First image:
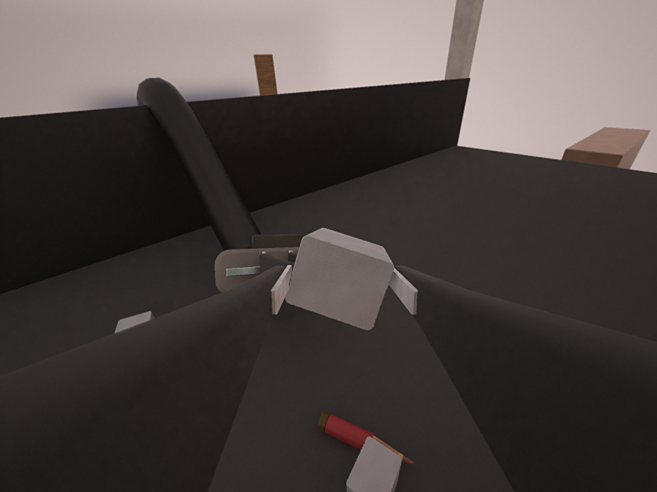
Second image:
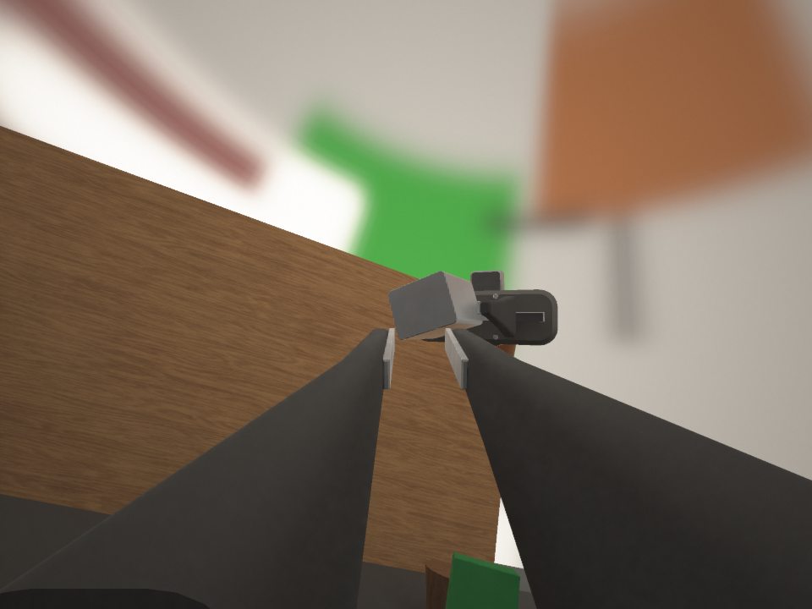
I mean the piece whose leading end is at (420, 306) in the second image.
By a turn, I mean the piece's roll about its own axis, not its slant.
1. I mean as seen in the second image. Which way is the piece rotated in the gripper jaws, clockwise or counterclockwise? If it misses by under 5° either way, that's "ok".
Counterclockwise
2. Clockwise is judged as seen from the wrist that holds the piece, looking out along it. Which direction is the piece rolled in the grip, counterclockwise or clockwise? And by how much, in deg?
Clockwise, 17.1°
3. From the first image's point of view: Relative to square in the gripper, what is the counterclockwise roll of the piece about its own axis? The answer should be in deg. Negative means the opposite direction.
-17.1
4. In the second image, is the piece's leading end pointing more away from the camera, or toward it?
Toward
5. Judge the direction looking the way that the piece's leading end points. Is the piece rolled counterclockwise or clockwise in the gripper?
Clockwise
